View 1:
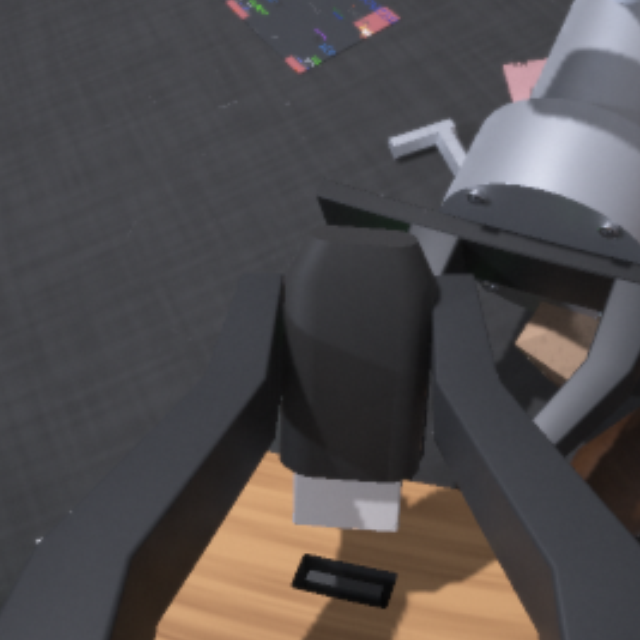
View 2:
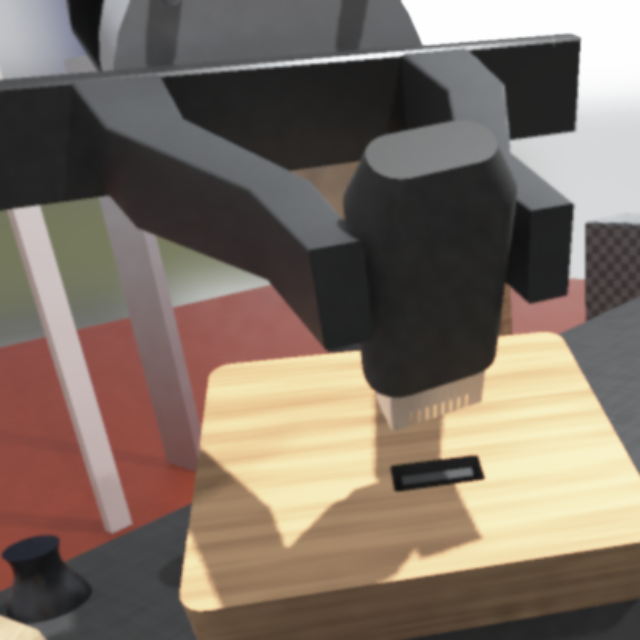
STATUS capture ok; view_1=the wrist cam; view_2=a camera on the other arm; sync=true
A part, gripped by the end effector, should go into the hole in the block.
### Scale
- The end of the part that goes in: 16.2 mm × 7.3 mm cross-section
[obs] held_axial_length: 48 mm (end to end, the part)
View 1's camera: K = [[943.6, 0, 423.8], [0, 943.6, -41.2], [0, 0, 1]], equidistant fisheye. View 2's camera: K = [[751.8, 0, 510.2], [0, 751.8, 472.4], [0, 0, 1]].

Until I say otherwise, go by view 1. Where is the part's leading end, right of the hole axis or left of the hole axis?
right
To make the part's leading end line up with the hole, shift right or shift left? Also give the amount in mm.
left, 1.3 mm
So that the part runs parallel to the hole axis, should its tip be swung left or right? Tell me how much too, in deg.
right, 7°
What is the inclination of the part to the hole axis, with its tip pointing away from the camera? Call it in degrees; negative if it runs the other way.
-19
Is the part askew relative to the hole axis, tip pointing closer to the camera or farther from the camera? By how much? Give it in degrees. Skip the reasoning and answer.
closer, 19°
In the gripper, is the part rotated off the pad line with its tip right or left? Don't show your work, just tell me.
left
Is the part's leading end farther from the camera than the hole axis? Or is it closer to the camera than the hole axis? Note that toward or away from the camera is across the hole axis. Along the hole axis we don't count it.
farther
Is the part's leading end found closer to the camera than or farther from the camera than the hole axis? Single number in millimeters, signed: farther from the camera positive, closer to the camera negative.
1.6
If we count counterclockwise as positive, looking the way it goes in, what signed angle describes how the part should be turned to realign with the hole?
-14°
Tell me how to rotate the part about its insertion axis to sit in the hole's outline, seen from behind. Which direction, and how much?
Clockwise, 14 degrees
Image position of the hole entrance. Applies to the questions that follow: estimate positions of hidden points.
(344, 580)
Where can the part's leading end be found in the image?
(346, 516)
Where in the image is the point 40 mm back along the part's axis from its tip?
(360, 290)
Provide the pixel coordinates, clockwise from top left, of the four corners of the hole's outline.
(303, 552), (398, 573), (386, 609), (289, 587)
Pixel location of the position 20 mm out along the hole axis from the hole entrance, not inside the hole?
(337, 515)
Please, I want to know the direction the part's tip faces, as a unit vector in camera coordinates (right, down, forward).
[-0.08, 1.00, 0.02]
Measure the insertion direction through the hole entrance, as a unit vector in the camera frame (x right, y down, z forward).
[0.00, 0.94, 0.35]
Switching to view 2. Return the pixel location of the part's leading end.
(430, 400)
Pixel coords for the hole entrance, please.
(437, 472)
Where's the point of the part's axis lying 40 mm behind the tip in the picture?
(432, 207)
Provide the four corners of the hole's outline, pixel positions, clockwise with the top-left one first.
(389, 465), (478, 453), (486, 480), (394, 492)
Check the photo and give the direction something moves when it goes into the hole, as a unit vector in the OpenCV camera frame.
[-0.02, 0.76, 0.64]
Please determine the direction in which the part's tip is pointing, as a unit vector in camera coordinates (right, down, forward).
[-0.10, 0.51, 0.86]
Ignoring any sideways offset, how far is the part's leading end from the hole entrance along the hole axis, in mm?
17.5 mm
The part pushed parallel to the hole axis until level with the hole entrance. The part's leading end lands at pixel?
(435, 479)
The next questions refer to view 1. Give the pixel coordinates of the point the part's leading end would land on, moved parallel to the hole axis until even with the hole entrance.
(351, 573)
